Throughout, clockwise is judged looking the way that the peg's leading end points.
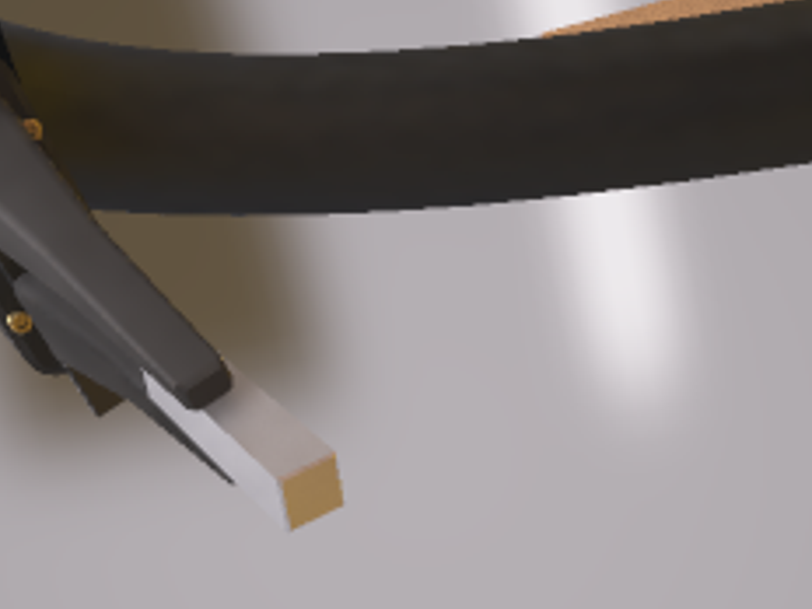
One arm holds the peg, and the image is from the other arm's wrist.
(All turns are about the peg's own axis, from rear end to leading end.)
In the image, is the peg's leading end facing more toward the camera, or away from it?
Toward
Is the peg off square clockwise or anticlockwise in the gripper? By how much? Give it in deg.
13.6° anticlockwise
